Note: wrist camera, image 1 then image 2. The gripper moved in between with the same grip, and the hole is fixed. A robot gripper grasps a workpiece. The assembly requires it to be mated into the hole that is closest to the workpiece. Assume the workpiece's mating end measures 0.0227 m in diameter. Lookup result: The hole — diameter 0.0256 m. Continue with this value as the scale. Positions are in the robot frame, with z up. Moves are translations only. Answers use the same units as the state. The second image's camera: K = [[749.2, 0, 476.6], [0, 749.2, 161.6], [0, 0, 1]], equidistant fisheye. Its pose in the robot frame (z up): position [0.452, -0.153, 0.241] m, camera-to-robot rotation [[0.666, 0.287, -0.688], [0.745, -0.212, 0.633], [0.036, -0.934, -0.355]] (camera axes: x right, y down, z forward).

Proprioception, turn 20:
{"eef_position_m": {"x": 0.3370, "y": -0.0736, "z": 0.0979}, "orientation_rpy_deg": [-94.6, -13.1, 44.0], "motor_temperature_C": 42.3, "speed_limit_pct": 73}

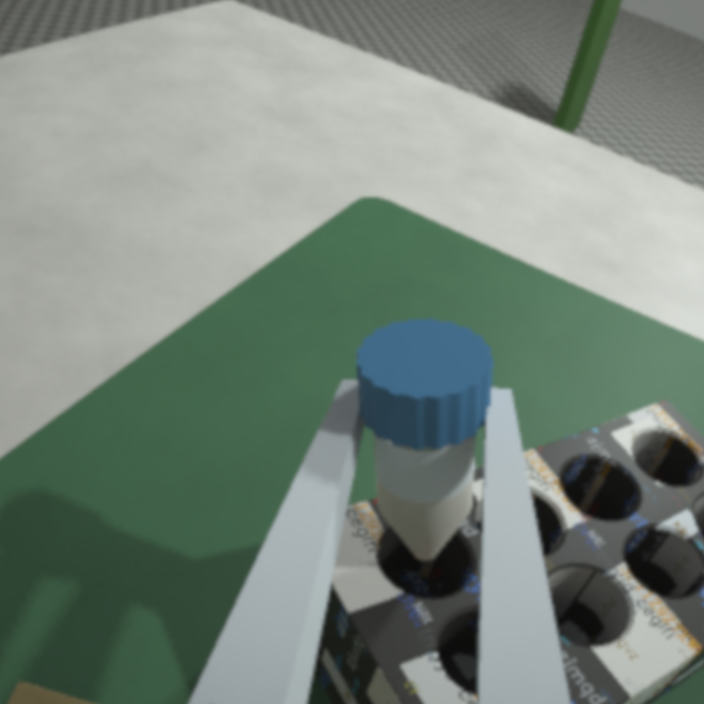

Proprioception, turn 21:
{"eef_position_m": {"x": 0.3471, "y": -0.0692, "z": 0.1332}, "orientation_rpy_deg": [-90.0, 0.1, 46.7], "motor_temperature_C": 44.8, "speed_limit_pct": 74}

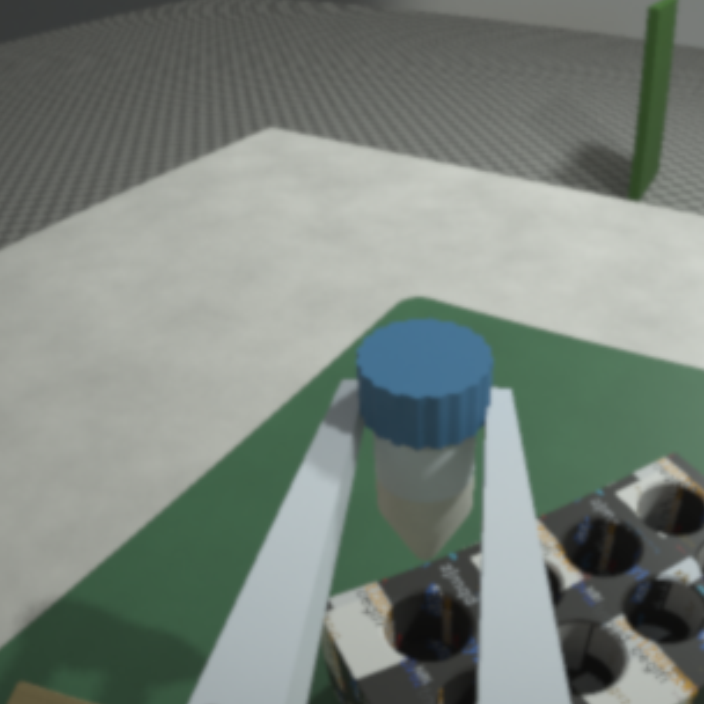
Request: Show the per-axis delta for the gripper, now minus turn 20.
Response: {"x": 0.0101, "y": 0.0044, "z": 0.0353}

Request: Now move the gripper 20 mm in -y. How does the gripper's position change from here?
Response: {"x": 0.0000, "y": -0.0200, "z": 0.0000}
